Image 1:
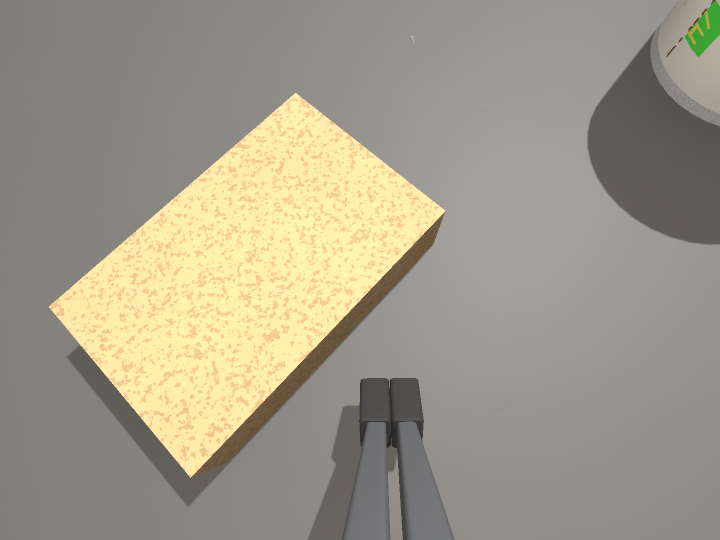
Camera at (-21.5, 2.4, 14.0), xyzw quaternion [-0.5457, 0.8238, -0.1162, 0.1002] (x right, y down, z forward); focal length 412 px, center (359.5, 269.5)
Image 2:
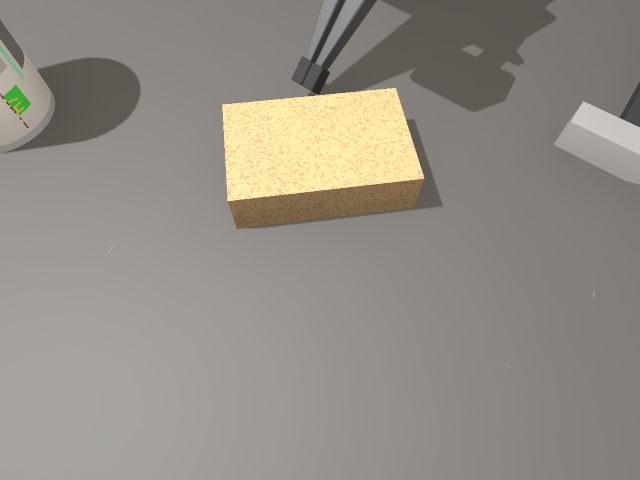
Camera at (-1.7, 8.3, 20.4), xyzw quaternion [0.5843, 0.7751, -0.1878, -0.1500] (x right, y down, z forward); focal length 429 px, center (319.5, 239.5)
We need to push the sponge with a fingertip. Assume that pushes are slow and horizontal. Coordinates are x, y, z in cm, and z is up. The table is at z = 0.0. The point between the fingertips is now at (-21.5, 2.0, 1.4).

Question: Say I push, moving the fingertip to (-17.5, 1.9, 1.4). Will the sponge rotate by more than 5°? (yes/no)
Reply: yes

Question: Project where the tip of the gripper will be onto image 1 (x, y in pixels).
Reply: (341, 269)

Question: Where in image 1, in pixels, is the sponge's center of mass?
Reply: (263, 272)

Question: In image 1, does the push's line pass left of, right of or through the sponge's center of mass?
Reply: Right of it

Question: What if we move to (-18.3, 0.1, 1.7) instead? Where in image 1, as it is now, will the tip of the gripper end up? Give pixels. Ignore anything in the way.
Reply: (402, 270)
